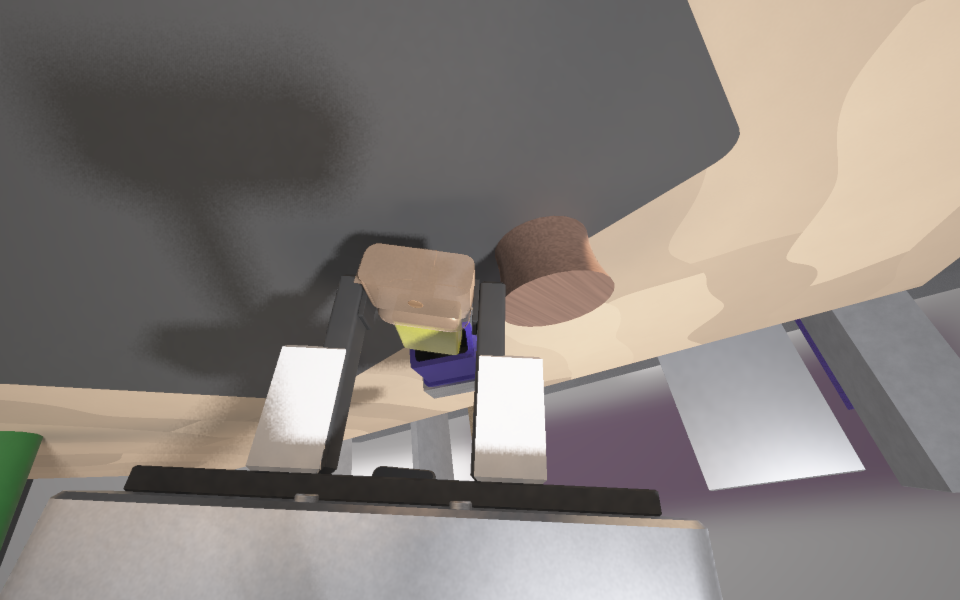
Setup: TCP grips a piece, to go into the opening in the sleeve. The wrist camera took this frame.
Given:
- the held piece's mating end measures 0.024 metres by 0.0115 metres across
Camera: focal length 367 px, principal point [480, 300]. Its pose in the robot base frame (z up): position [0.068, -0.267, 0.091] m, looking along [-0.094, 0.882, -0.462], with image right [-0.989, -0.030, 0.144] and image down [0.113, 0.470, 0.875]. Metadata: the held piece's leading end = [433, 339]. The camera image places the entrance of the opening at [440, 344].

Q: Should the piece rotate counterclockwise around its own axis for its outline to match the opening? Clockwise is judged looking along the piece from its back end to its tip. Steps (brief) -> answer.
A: Across its tip, its midline runs from [407, 336] to [459, 343]
Matched to the opening, that would run from [407, 343] to [459, 336]
So it's rolled about 16° clockwise
=> Yes
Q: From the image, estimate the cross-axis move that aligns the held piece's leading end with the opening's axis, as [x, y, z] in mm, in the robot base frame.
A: [-0.2, 0.0, -2.2]
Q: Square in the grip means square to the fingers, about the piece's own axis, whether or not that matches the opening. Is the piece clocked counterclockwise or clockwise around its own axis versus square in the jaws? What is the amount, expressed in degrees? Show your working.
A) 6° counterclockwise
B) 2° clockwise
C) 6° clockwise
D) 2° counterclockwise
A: Across its tip, its midline runs from [407, 336] to [459, 343]
Square in the fingers, that would run from [407, 338] to [459, 341]
So it's rolled about 6° clockwise
=> C
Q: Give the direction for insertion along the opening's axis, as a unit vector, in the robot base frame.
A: [-0.20, 0.98, 0.00]
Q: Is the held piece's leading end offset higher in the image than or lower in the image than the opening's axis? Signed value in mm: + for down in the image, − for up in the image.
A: +2.2
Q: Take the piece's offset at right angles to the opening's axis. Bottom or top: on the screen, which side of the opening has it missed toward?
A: bottom
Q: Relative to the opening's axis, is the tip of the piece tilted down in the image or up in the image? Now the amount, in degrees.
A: Down, 1°
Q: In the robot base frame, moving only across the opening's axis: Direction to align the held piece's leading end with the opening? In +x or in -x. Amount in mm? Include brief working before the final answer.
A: Move right ≈ -0.2 mm, along [-0.97, -0.20, 0.15]
Move down in the image ≈ -2.2 mm, along [0.14, 0.03, 0.99]
x: -0.2 × -0.97 + -2.2 × 0.14 = -0.1 mm
=> -x, 0.1 mm
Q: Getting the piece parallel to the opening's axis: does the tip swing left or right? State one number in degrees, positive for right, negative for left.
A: +11
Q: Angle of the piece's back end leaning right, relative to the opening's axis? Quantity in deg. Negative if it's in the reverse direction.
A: +11
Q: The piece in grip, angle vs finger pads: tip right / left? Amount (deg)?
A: 0°
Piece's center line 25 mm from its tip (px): [427, 315]
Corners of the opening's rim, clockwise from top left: [413, 337], [465, 326], [468, 352], [415, 362]
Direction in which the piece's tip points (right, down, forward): [-0.03, 0.47, 0.88]
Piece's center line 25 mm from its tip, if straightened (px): [414, 317]
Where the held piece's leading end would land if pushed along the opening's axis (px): [440, 348]
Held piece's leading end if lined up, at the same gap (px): [433, 335]
